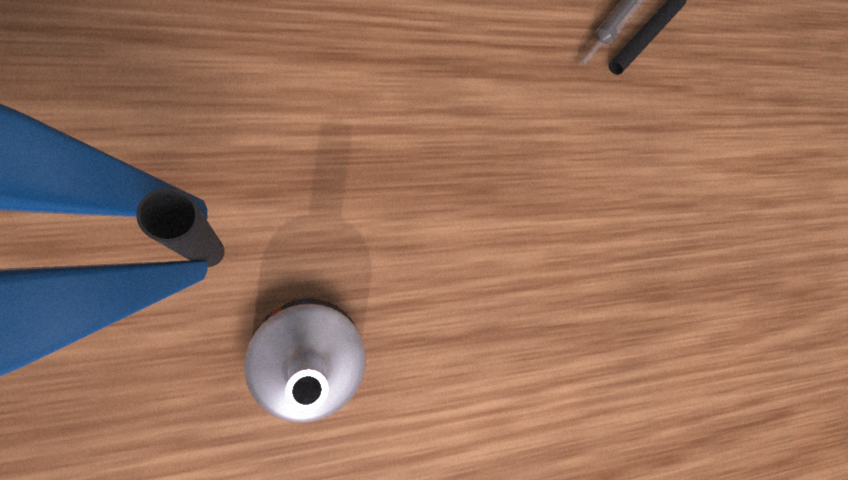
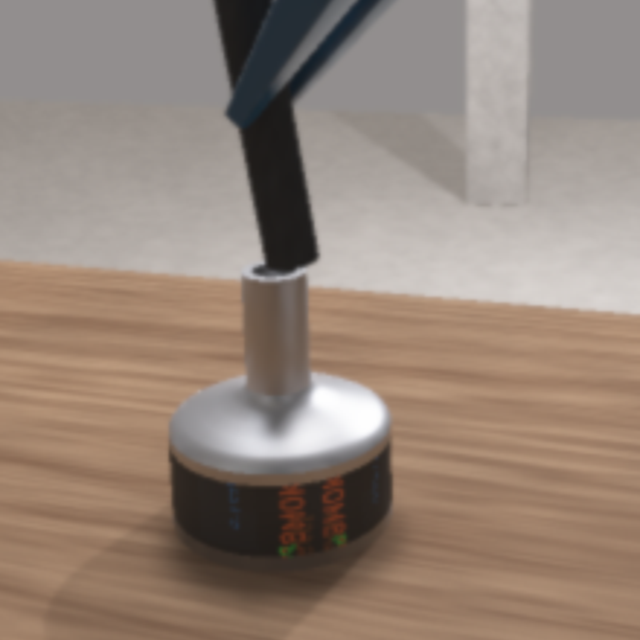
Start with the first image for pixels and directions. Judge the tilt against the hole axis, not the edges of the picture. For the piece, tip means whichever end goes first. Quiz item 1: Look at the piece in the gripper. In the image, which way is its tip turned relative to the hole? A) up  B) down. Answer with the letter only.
B
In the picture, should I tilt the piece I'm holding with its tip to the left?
No
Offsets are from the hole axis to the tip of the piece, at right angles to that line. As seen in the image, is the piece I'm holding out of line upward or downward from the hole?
upward
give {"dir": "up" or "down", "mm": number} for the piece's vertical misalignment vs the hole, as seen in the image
{"dir": "up", "mm": 57.8}
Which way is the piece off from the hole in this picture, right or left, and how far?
Left, 33.0 mm
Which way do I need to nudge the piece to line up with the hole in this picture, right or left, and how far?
Right, 33.0 mm
